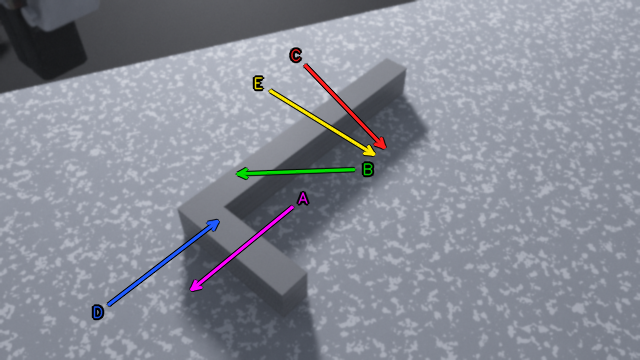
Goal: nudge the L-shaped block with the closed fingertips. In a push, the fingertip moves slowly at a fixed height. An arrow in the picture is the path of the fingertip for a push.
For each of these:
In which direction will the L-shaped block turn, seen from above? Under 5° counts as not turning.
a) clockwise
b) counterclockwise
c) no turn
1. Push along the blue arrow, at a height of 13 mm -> c
